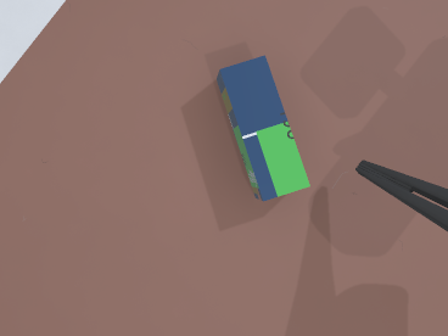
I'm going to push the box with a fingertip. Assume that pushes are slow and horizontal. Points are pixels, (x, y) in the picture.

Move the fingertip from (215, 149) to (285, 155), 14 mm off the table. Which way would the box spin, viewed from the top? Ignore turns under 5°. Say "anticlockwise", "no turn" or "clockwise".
anticlockwise
